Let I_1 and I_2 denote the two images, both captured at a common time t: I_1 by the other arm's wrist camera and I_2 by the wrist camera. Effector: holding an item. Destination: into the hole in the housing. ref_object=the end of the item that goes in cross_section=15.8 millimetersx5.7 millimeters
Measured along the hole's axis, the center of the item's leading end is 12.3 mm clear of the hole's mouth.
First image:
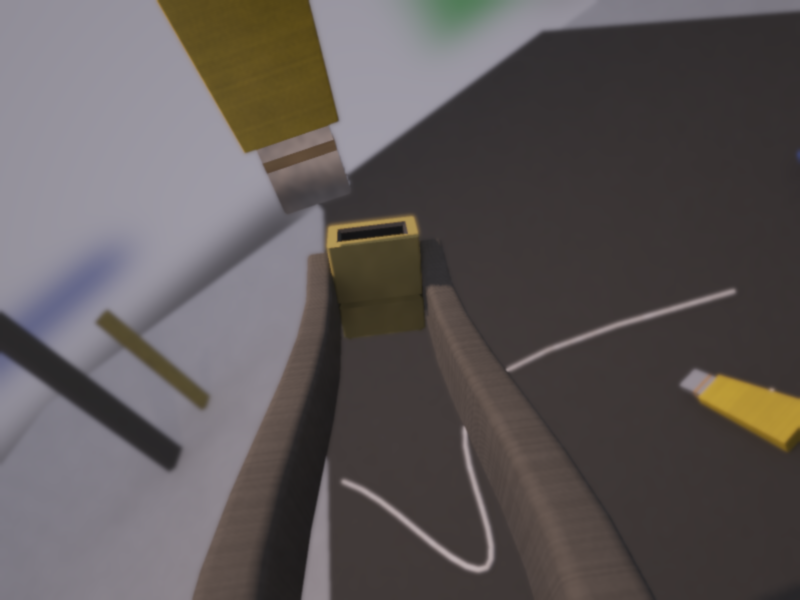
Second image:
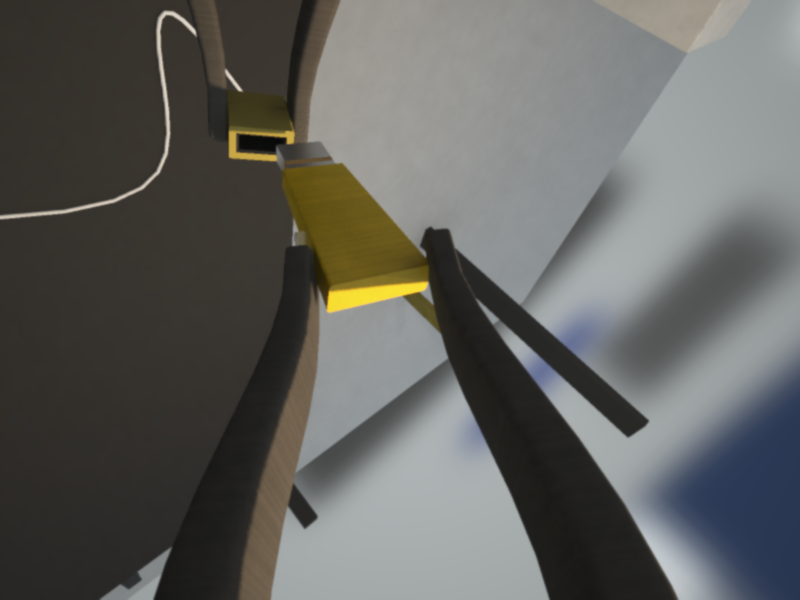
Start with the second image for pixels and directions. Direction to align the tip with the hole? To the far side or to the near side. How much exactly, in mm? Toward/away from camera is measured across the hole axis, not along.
3.0 mm to the far side
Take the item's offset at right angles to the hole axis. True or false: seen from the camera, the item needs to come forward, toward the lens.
False
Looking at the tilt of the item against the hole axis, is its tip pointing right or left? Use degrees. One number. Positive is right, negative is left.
-10
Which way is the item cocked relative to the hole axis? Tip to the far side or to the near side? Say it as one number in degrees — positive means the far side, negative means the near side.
-3
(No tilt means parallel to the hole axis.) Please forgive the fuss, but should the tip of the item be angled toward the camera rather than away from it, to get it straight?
No
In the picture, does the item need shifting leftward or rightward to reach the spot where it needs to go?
It needs shifting leftward.
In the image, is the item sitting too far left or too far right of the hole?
Right
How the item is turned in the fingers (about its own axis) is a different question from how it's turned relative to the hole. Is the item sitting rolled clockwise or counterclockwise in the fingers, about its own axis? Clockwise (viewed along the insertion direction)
clockwise
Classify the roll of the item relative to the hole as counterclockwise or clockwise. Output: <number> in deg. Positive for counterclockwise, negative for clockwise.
4
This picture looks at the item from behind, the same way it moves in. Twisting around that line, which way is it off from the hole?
Counterclockwise.
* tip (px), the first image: (318,199)
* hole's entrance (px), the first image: (371,231)
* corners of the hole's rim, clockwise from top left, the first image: (340,230), (402,222), (404,232), (340,240)
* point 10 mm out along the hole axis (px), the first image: (366,193)
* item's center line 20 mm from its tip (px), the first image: (283,112)
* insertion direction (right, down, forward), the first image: [0.10, 0.82, 0.56]
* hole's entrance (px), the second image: (261,144)
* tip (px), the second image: (298,150)
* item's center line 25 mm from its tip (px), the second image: (323,192)
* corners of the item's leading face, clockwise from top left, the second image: (276,144), (319,141), (318,155), (276,159)
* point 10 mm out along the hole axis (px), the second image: (264,159)
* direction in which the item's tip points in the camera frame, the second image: [-0.43, -0.71, 0.56]
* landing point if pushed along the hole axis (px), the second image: (293,132)
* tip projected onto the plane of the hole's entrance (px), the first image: (328,247)
